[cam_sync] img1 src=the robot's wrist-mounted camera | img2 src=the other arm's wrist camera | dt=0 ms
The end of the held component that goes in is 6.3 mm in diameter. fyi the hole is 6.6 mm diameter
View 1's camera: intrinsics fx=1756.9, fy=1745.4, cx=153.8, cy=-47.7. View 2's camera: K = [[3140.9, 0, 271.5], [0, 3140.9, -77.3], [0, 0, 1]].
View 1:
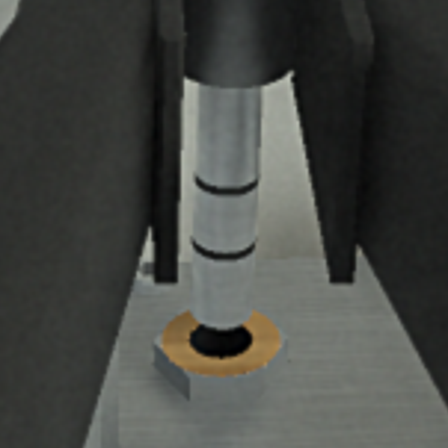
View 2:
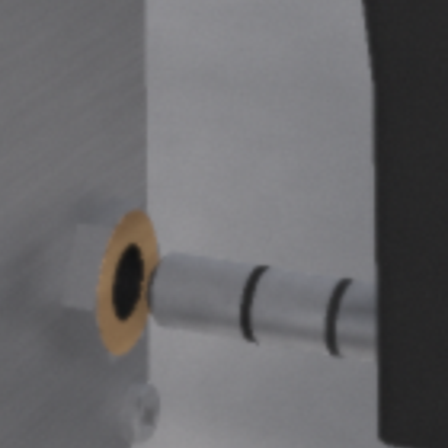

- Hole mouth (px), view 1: (220, 339)
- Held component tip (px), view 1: (220, 317)
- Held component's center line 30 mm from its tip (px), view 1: (231, 58)
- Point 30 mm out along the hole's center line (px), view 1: (217, 83)
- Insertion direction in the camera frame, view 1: [0.03, 0.91, 0.41]
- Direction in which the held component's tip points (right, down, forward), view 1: [-0.02, 0.91, 0.41]
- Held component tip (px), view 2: (158, 287)
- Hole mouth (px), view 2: (127, 282)
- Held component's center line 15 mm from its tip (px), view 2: (323, 314)
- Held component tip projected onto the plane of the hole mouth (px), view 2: (127, 283)
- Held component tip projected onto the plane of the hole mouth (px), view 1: (221, 339)

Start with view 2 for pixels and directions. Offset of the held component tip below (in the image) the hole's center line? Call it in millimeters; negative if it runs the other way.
0.1

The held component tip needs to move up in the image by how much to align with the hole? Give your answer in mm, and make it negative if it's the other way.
0.1

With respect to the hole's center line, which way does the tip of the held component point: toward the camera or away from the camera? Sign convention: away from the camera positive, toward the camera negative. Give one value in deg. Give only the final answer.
2.5

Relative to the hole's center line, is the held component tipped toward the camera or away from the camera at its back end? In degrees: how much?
Toward, 2.5°

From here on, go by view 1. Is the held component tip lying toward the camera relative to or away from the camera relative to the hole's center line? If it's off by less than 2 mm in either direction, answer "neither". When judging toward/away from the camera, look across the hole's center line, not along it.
neither

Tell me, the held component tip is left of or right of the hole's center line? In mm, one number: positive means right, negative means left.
0.0
